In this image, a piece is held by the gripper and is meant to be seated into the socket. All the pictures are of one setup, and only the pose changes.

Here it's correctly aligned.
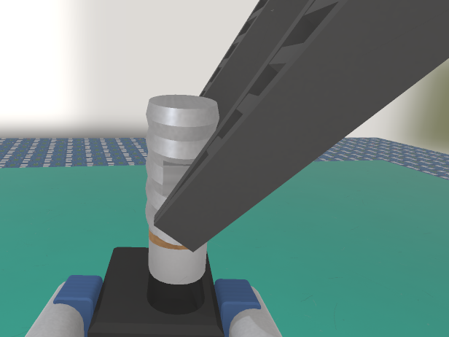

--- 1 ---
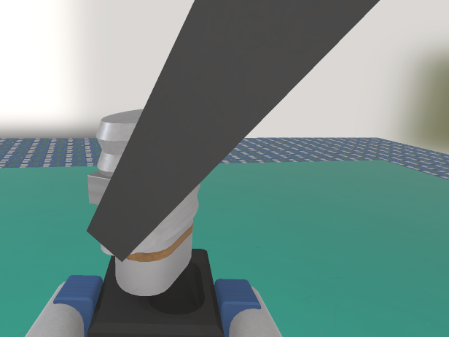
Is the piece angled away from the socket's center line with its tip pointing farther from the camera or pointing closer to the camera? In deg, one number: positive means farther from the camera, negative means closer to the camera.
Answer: 0
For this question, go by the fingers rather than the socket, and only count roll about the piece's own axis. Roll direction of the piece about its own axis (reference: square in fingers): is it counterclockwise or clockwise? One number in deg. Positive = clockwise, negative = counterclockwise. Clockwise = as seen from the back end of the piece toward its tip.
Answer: 7
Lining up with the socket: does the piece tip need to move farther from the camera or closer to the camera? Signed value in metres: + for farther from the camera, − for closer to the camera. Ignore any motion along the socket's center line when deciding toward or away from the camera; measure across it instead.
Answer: 0.0013

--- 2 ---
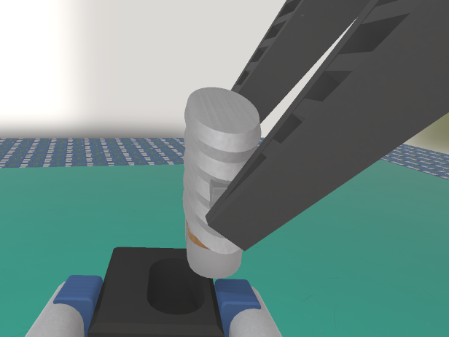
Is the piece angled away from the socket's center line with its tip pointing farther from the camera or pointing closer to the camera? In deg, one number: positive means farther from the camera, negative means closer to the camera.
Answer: 10
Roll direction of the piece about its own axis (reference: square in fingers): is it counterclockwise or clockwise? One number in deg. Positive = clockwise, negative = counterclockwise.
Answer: 0
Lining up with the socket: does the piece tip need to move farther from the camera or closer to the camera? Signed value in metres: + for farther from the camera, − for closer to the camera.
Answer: -0.0079

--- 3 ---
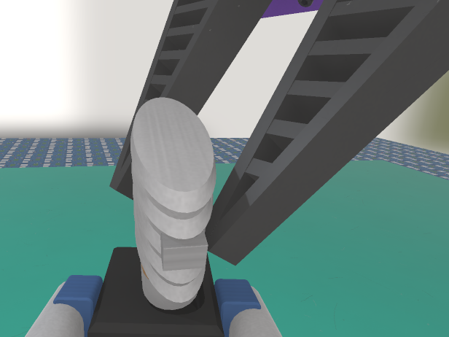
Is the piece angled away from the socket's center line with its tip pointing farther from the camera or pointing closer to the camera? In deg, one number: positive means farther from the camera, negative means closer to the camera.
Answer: 18
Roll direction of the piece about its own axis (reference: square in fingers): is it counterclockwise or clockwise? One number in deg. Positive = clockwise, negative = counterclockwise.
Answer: 27
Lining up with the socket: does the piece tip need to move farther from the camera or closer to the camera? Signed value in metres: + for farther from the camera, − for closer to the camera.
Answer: 0.0002

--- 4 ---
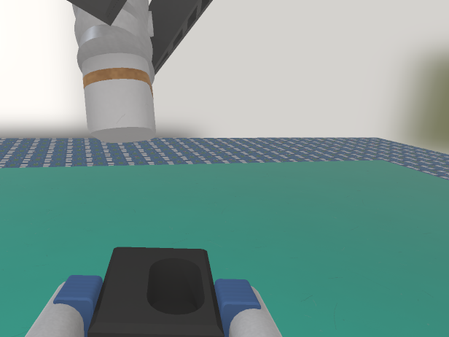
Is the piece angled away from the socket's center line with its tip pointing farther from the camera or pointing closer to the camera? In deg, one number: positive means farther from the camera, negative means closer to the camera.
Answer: -18
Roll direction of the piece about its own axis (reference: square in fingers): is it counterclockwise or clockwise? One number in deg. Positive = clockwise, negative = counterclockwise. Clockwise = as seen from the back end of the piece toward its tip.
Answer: 0
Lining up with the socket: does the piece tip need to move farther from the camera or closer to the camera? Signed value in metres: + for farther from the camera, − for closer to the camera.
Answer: -0.0009

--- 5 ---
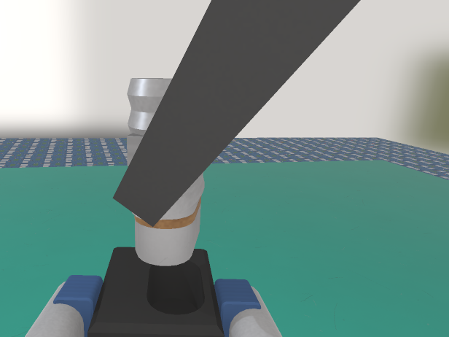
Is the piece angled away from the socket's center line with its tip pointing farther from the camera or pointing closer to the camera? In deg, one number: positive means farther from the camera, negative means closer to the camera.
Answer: -1
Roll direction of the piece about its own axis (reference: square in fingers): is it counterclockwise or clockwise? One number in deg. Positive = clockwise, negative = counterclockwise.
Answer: 0

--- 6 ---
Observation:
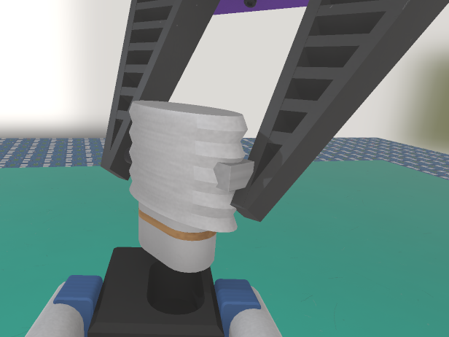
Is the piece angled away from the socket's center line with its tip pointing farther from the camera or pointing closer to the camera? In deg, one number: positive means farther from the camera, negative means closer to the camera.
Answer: 0
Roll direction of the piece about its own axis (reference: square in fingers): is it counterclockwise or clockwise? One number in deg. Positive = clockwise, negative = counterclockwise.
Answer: 11
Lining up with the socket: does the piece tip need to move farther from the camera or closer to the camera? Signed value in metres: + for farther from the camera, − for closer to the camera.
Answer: -0.0083

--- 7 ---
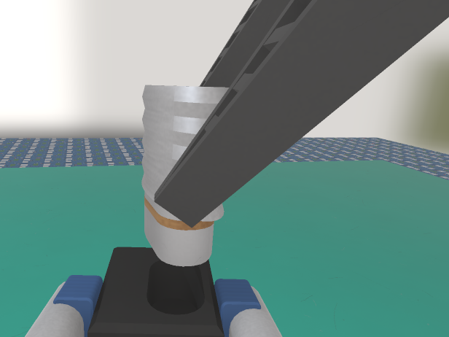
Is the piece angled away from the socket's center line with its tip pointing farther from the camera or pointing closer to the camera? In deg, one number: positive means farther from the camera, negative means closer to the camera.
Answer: -2
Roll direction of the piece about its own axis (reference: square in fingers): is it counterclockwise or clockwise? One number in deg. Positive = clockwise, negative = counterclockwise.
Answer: -17
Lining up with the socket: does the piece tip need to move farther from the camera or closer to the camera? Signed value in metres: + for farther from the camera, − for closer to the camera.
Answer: -0.0023
